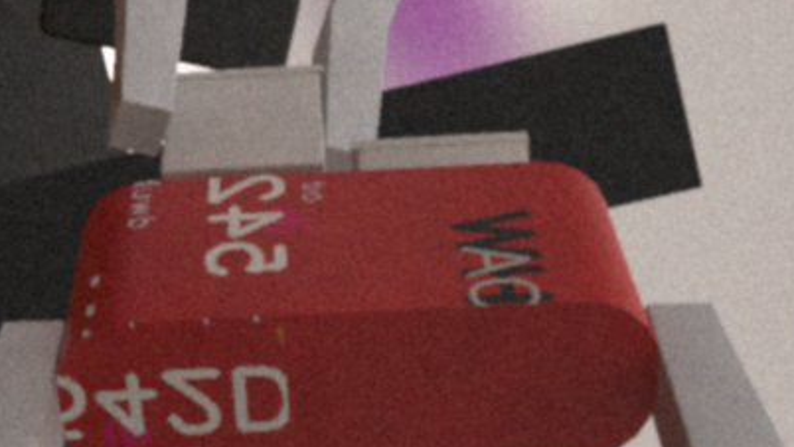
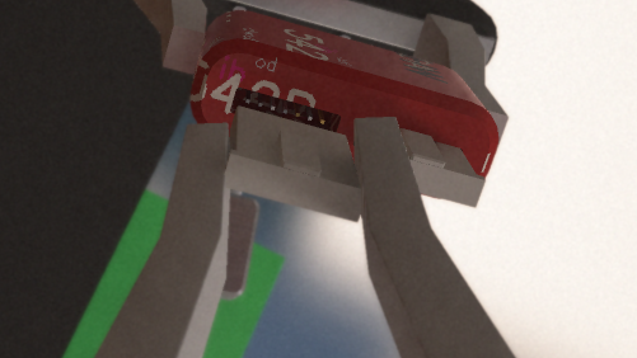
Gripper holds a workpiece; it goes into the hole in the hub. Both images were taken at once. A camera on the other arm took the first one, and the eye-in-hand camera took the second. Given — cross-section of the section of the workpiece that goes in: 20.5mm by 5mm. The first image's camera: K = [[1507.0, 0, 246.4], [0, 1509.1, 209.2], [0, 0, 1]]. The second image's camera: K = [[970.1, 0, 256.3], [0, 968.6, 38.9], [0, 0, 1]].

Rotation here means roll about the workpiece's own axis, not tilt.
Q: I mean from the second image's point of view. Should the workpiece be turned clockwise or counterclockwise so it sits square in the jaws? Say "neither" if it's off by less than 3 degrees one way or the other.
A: counterclockwise
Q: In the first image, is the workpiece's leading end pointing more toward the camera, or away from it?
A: toward
